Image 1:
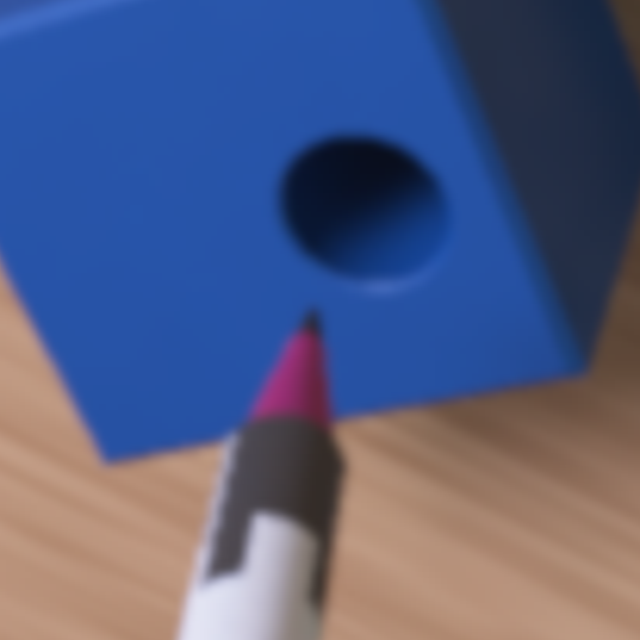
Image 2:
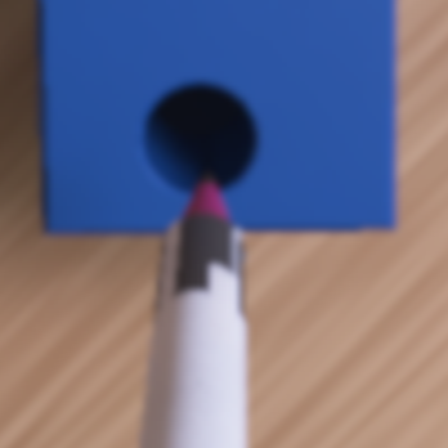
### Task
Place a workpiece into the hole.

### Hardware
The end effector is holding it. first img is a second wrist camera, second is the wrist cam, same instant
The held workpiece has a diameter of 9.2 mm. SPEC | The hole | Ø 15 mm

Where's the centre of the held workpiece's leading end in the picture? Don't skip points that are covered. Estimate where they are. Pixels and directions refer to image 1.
(313, 312)

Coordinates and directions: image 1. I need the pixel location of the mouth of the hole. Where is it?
(364, 213)

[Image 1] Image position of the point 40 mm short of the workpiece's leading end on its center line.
(252, 633)

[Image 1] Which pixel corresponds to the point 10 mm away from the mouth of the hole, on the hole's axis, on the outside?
(334, 274)

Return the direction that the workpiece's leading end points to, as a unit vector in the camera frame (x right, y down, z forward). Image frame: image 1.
[0.17, -0.57, 0.81]

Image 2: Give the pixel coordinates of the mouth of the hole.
(198, 140)

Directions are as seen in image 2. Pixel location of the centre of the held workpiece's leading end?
(207, 176)

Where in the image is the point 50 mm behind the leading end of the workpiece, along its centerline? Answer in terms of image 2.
(194, 387)

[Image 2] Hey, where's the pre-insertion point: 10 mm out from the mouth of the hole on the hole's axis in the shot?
(199, 158)

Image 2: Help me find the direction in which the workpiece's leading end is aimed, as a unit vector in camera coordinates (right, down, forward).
[0.04, -0.29, 0.95]

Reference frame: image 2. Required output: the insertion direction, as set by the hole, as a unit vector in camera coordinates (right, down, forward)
[0.00, -0.14, 0.99]

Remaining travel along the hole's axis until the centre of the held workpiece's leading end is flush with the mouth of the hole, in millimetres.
17.4 mm

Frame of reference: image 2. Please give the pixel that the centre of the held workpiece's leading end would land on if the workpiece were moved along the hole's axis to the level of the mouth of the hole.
(205, 144)

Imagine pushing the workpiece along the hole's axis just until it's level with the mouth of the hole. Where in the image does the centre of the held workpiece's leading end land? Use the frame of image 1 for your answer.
(366, 203)

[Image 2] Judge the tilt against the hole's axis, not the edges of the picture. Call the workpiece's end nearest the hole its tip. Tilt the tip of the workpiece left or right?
Left

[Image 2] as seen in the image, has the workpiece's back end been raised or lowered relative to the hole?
it's been lowered.

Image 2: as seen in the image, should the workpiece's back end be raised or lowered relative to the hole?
it should be raised.

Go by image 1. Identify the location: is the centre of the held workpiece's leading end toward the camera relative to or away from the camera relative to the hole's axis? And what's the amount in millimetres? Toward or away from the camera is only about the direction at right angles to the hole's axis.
toward, 1.1 mm
